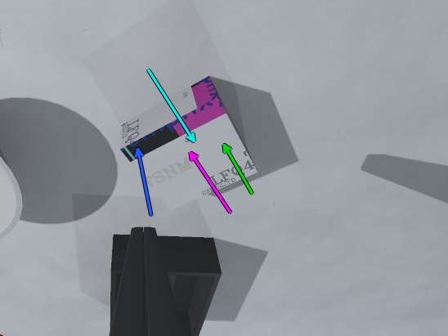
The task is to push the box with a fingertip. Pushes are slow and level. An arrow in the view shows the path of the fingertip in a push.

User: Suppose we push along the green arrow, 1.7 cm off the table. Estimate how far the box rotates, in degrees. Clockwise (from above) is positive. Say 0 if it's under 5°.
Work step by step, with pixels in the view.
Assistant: The push goes from (251, 193) to (224, 145).
In the view, it goes mostly up.
The center of mass is at (188, 148).
The push's line passes right of the center of mass.
Pushing up, right of the center of mass, turns it counterclockwise.
Answer: -28
